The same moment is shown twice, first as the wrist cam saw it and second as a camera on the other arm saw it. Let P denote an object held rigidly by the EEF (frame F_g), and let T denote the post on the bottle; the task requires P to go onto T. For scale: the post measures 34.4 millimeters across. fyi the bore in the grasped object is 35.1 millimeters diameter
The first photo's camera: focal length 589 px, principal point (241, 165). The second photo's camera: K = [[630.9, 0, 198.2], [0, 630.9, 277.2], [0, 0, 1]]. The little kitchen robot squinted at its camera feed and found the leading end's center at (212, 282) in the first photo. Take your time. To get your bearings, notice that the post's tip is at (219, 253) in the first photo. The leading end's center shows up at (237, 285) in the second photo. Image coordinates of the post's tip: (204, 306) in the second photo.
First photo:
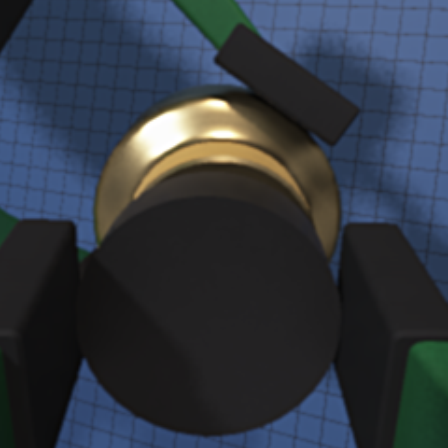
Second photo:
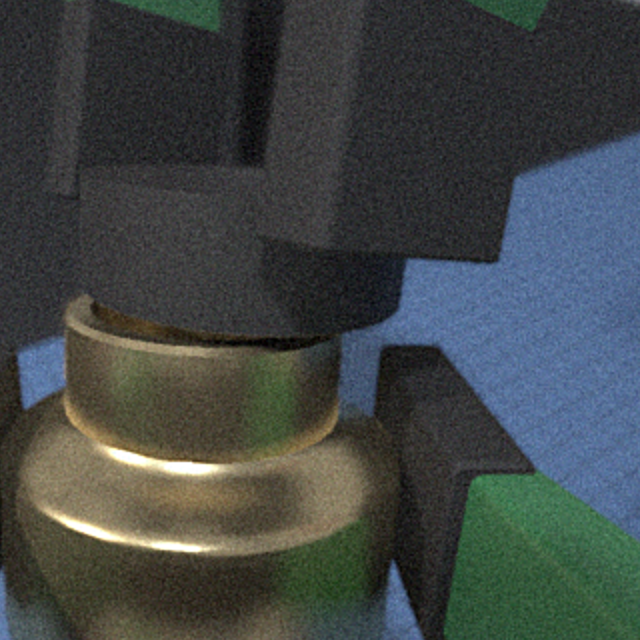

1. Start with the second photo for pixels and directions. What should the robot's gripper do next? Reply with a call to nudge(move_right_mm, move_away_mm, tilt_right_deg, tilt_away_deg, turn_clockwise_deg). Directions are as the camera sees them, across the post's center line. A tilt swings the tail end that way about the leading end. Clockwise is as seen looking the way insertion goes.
nudge(-4.1, -1.7, -2, 2, 0)
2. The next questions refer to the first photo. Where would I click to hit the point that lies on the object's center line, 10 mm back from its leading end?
(209, 311)
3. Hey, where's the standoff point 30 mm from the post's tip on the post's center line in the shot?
(221, 349)
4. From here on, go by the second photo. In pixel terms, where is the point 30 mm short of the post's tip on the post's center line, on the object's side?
(212, 53)
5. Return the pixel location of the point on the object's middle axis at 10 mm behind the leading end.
(243, 207)
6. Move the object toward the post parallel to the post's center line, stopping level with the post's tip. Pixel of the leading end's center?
(237, 304)
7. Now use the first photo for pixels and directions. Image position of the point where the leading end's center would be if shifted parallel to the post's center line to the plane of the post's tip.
(212, 276)
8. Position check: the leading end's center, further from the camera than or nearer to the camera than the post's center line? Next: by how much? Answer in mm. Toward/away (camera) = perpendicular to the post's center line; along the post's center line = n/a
Further, 4 mm
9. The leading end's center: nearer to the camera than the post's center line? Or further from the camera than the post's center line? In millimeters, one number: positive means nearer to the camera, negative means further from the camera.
-4
